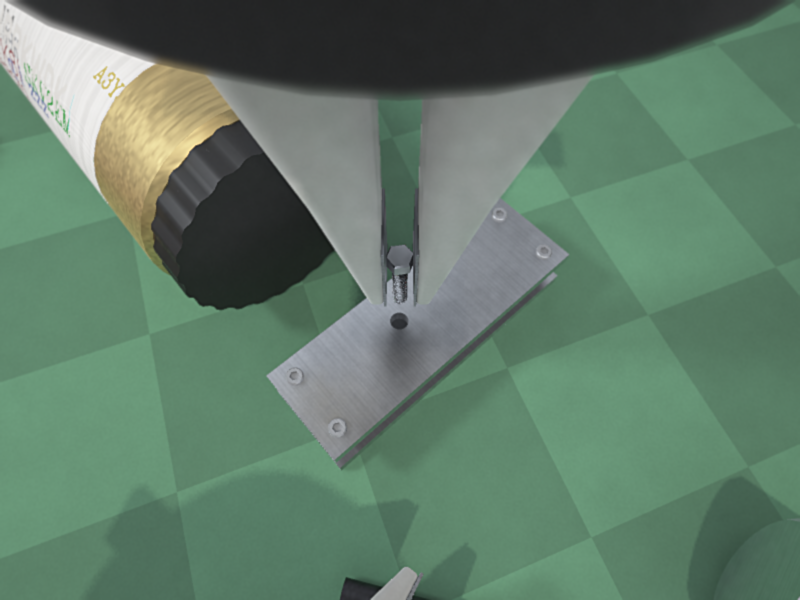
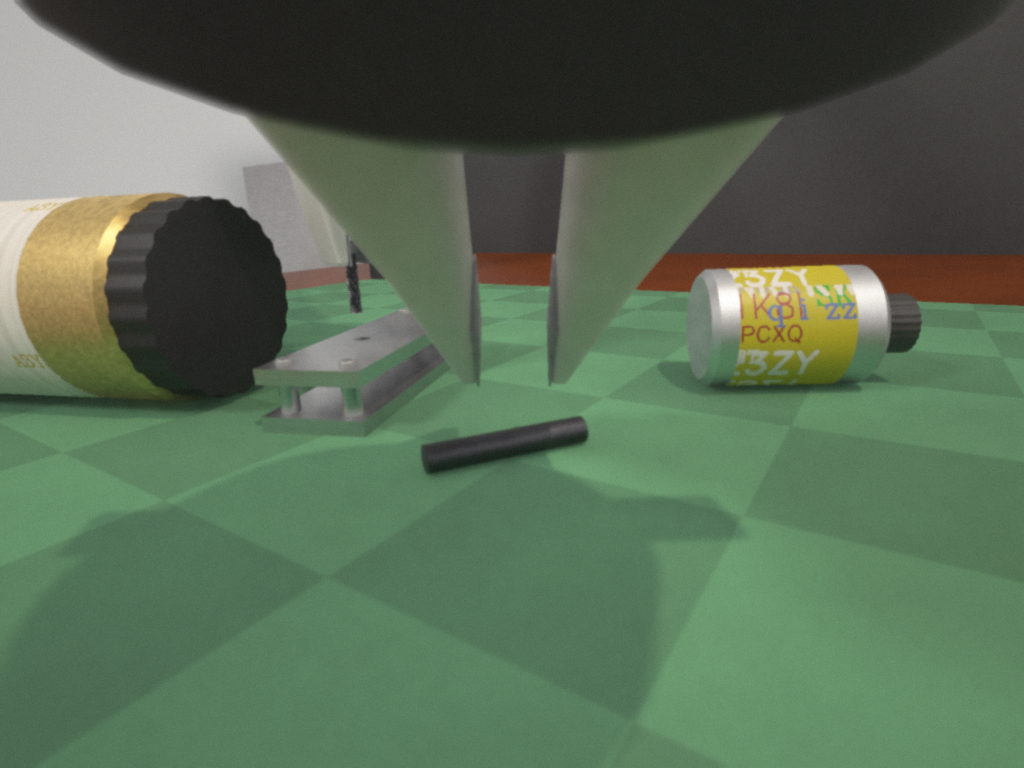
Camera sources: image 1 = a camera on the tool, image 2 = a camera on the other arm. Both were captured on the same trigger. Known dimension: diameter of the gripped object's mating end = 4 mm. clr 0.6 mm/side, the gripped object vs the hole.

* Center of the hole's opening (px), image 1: (399, 320)
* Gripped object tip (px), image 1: (400, 298)
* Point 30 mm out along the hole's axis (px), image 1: (399, 266)
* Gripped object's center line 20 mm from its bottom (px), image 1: (400, 259)
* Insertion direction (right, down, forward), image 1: [0.00, 0.45, 0.89]
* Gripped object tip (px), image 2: (356, 313)
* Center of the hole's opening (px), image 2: (362, 338)
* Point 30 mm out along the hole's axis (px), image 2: (351, 239)
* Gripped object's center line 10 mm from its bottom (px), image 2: (352, 280)
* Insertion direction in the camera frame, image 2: [0.04, 0.96, 0.28]
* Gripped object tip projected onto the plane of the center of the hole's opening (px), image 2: (359, 337)
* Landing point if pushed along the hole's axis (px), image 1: (400, 310)
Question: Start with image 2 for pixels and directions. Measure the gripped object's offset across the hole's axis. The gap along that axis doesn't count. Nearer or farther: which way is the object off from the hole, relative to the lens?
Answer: Farther
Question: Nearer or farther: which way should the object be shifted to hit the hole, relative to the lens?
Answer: Nearer
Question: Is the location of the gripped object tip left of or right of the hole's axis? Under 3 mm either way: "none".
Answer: none
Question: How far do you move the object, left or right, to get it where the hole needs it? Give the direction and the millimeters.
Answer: 0.9 mm right
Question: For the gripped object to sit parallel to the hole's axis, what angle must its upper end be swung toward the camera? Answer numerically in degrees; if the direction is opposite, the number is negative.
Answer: 0
